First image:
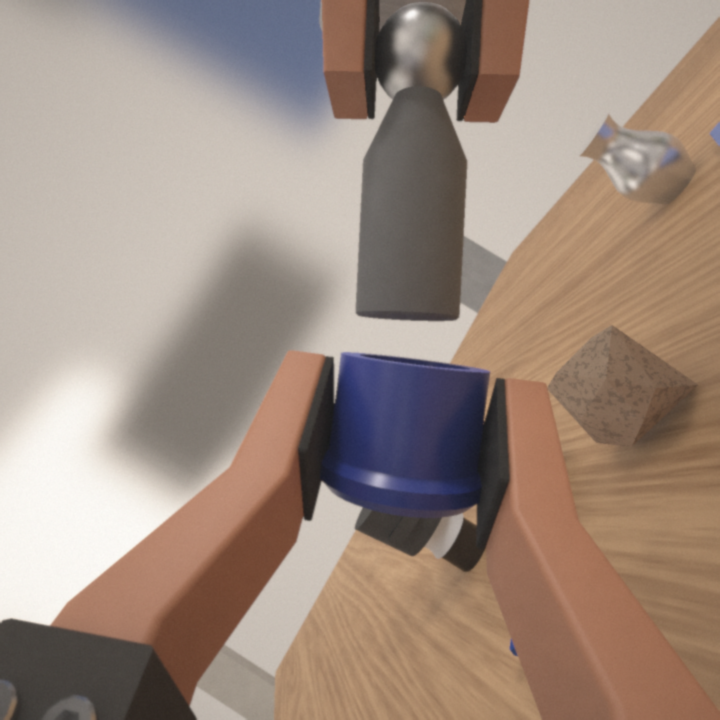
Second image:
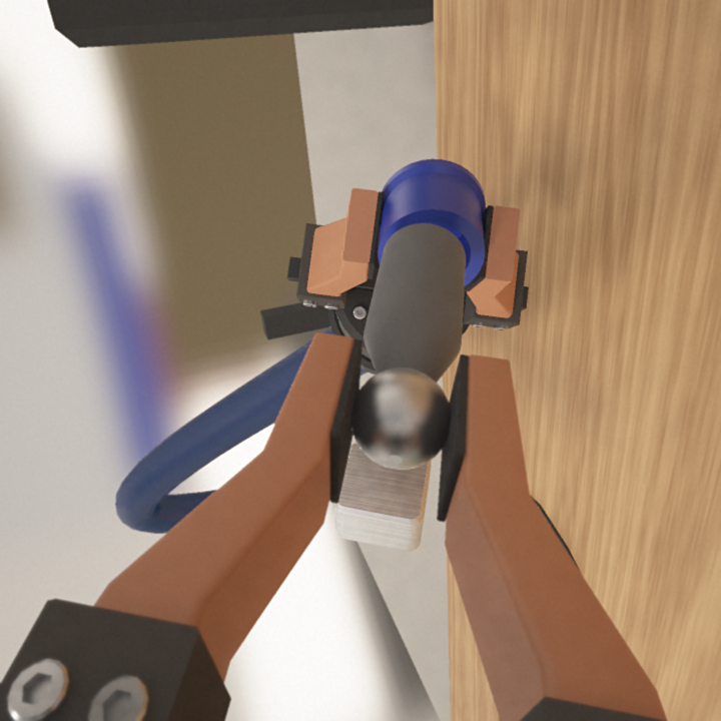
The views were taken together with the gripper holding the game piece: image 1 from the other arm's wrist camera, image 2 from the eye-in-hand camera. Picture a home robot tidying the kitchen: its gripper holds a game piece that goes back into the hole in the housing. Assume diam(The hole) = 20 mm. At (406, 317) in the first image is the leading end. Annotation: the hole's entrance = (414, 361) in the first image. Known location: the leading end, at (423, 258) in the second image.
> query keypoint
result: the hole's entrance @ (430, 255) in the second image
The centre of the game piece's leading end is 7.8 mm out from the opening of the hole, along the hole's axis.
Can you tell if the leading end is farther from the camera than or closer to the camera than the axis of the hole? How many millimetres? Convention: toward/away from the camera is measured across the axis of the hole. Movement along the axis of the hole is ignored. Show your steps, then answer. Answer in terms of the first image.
The first image: leading end at (406, 317), hole at (414, 361)
The second image: leading end at (423, 258), hole at (430, 255)
Let g be the gap along the axis, d the offset away from the first image's camera, and s the offset to the right in the first image
s ≈ -2.4 mm
In the first image it looks 8.0 mm out along the axis: 1.0 g + 0.05 d = 8.0
In the second image it looks 0.6 mm out along the axis: 0.59 g - 0.8 d + 0.13 s = 0.6
Solving: g = 7.8 mm, d = 4.6 mm
Answer: Farther, 4.6 mm
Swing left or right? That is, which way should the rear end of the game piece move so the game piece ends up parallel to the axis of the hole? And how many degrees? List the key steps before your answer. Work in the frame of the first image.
Leading end at (406, 317)
50 mm back along its center line: (420, 52)
If it were straight, that would be at (440, 49)
The difference has a component of 19.7 px left
At about 5.37 px/mm, that's 19.7 / 5.37 = 3.7 mm
Its rear end leans asin(3.7 / 50) = 4° that way, so its leading end points right
Answer: Right, 4°
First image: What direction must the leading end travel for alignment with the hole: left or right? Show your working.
Leading end at (406, 317), hole at (414, 361)
Gap along the axis ≈ 7.8 mm
Pushed straight in, it lands at (401, 358)
Its miss has a component of 13.1 px left
Scale that way ≈ 5.42 px/mm
Offset = 13.1 / 5.42 = 2.4 mm
Answer: Right
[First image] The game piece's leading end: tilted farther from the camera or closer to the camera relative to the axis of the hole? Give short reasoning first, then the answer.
If it were straight, the game piece would be seen about 92° from end-on
It's seen about 93° from end-on
Its rear end leans 93 - 92 = 1° farther from the camera, so its leading end points closer to the camera
Answer: Closer
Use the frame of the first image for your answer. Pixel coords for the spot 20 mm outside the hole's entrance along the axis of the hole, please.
(428, 251)
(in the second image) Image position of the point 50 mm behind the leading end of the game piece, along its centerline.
(400, 421)
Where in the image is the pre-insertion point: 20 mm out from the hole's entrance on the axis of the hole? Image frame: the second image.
(430, 308)
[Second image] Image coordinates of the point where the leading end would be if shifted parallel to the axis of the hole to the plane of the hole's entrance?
(424, 239)
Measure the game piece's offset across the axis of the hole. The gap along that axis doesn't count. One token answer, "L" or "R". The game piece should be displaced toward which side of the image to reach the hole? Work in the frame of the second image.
R
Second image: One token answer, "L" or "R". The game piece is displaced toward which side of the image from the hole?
L
